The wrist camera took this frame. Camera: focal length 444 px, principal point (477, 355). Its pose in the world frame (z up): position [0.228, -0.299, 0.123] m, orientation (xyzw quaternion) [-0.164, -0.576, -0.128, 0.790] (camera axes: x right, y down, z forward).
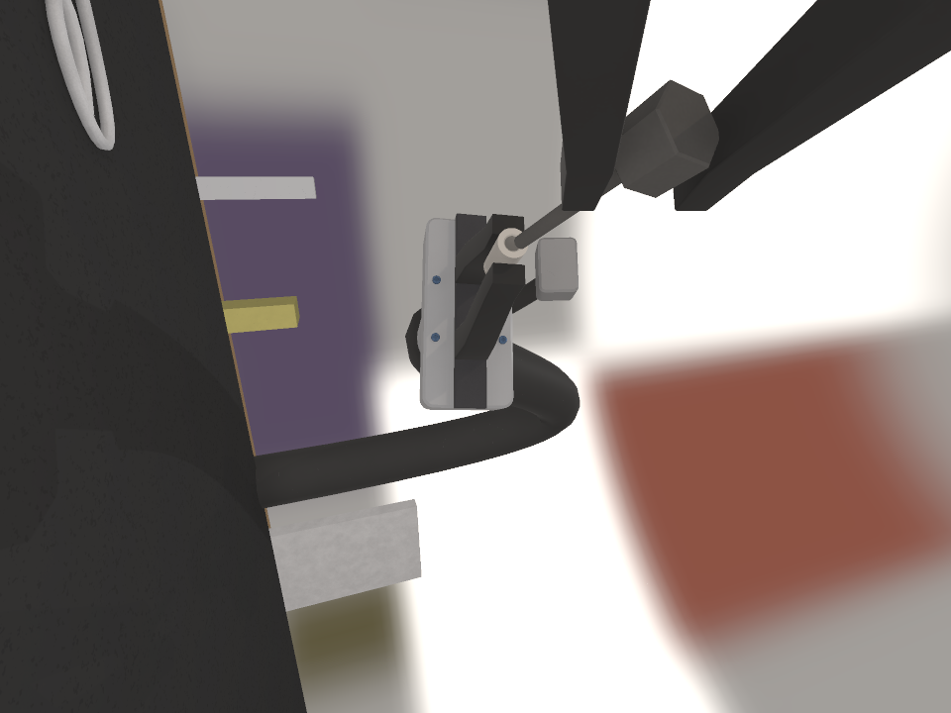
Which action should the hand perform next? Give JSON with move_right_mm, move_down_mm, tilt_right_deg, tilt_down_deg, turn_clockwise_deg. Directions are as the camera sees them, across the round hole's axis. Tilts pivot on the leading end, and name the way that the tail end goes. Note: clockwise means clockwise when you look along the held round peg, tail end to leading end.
{"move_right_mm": 2.8, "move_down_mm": -8.3, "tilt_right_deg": -15, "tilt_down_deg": 0, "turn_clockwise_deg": 0}

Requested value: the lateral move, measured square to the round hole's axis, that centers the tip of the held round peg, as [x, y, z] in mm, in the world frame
[-4.0, -6.7, 4.1]

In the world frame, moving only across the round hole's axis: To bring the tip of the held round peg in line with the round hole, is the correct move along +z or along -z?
+z
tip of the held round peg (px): (520, 242)
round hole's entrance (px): (513, 242)
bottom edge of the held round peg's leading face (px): (520, 248)
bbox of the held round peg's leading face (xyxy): [514, 235, 526, 249]
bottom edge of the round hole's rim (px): (513, 250)
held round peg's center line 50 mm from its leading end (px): (635, 161)
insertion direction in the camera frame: [-0.19, 0.17, 0.97]
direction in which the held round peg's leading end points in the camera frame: [-0.44, 0.14, 0.89]
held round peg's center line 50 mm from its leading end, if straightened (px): (584, 148)
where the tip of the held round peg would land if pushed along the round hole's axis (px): (505, 263)
